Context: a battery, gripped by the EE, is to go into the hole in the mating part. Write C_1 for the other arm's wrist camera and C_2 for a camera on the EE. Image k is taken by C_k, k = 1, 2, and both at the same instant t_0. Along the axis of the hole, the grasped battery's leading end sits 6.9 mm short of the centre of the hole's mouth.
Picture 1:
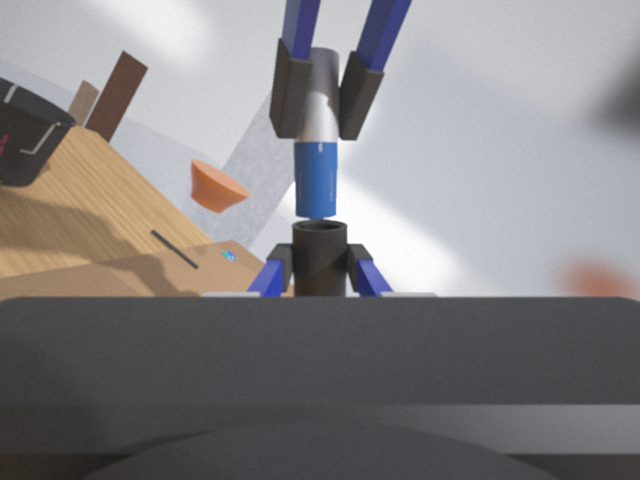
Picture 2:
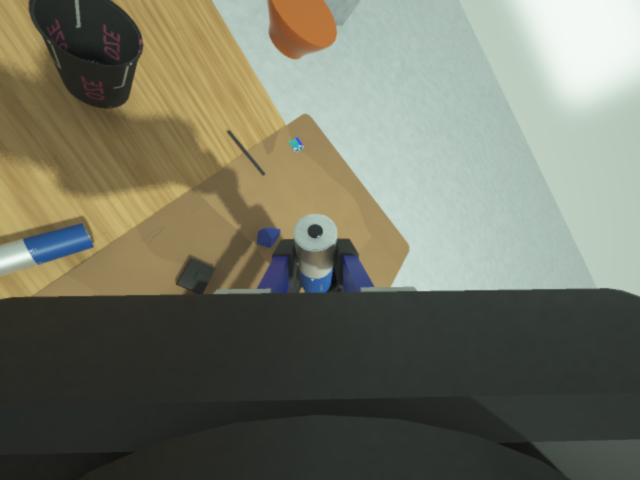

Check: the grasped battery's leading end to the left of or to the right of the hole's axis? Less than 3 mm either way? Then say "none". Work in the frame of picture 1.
none
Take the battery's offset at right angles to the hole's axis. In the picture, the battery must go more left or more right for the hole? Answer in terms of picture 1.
More right
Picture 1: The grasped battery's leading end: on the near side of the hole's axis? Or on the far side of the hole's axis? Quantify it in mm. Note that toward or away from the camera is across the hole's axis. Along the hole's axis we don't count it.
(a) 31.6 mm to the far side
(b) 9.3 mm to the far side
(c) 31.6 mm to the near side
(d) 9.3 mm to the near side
d
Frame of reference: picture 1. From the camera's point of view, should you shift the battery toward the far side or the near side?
The far side
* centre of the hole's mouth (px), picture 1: (319, 224)
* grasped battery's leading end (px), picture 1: (316, 215)
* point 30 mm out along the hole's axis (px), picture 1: (319, 167)
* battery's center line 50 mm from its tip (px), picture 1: (315, 106)
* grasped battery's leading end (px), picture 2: (315, 281)
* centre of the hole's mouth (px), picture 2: (323, 274)
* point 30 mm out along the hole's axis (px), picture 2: (324, 257)
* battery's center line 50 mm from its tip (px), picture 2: (315, 250)
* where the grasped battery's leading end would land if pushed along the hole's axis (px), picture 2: (315, 284)
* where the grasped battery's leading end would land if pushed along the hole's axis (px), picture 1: (316, 228)
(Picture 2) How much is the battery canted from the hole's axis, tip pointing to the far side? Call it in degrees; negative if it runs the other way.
0
